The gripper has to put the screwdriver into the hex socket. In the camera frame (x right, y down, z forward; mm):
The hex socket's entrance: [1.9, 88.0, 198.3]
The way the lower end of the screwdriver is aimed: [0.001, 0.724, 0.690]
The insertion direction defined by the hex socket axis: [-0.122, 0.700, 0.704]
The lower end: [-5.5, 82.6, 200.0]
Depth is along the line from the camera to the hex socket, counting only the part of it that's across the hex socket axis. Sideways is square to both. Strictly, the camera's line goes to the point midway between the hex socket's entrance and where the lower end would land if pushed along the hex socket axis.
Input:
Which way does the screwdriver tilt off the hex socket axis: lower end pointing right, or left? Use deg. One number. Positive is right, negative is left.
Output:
7
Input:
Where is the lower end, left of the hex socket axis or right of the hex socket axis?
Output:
Left
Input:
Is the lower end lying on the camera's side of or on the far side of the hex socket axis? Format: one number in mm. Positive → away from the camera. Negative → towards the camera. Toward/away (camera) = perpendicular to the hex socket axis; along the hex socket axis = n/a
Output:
2.6
